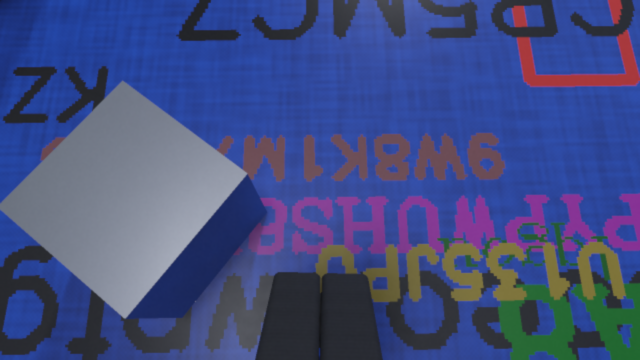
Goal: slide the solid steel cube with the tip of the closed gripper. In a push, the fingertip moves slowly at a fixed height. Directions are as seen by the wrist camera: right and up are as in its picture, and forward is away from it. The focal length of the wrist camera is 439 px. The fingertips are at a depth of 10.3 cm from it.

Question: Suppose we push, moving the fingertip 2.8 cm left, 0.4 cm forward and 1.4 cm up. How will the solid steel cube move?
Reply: It slides along with almost no turn.
